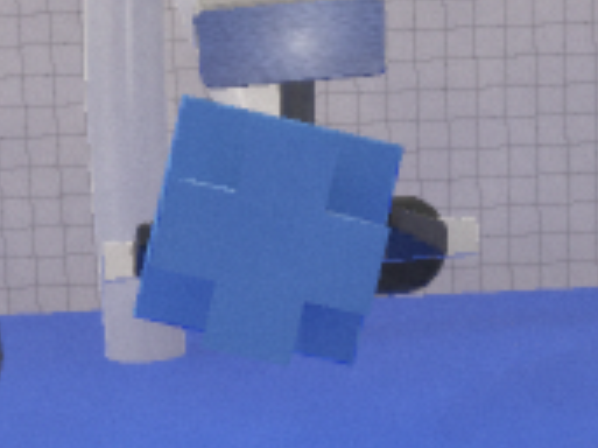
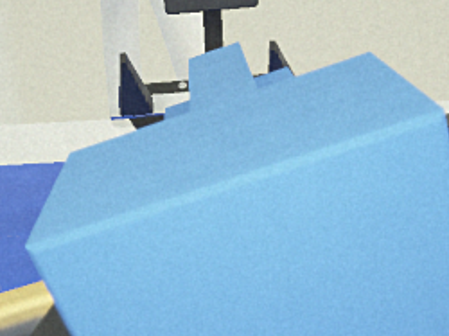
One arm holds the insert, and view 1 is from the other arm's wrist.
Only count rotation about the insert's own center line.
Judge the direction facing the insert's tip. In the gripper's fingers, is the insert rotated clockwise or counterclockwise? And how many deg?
clockwise, 17°
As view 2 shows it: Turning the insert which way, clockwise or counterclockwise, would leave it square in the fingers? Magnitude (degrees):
clockwise, 17°
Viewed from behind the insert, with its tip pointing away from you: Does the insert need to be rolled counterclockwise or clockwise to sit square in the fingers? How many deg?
clockwise, 17°
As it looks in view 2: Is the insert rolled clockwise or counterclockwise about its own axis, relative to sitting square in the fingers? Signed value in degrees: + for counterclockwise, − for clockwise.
17
